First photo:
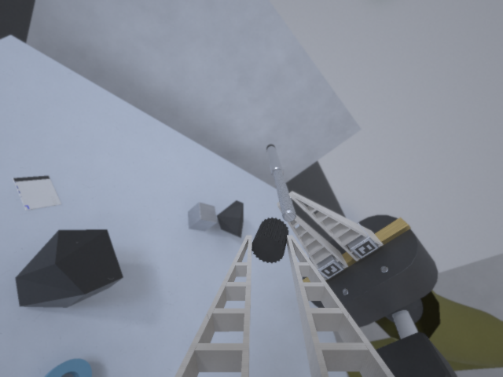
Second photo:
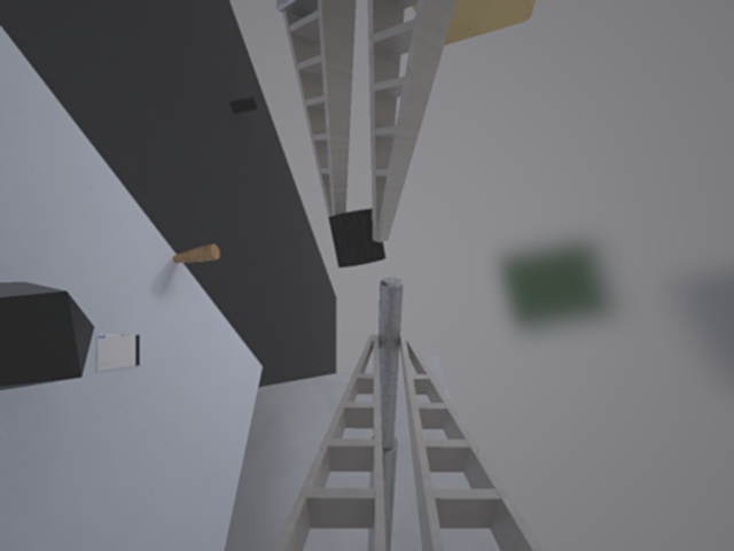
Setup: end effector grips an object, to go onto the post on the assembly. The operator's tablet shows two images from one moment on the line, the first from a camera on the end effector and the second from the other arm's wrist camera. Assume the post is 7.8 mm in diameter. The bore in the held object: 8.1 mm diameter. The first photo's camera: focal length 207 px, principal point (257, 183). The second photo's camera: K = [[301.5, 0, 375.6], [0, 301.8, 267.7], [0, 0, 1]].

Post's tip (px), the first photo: (289, 217)
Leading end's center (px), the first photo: (274, 229)
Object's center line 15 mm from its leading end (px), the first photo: (268, 248)
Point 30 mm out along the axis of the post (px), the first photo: (300, 255)
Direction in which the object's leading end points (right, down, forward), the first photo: [0.27, -0.39, 0.88]
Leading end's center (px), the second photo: (362, 262)
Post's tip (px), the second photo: (391, 280)
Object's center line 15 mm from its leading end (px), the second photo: (353, 217)
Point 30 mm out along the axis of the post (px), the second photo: (396, 186)
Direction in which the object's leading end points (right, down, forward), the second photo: [0.18, 0.98, 0.11]
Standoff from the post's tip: 5 mm
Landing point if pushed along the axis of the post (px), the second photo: (362, 277)
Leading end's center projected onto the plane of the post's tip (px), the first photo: (273, 224)
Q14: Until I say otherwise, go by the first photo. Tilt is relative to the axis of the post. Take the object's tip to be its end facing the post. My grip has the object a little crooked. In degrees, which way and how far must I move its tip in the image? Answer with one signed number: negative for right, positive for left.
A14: 16°
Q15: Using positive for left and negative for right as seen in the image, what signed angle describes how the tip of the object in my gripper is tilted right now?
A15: -16°
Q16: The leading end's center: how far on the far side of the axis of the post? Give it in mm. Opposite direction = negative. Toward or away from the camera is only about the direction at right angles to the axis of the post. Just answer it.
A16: +3
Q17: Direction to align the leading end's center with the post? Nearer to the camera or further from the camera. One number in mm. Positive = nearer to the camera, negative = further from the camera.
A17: +3
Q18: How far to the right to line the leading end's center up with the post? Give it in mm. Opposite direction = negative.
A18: +10
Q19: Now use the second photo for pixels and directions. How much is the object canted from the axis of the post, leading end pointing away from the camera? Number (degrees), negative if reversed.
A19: -11
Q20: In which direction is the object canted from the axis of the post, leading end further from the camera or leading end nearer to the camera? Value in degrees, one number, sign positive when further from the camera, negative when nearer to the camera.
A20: -11
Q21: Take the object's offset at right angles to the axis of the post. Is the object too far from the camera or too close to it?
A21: Too far from the camera, by 2 mm.
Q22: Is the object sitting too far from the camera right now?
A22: Yes
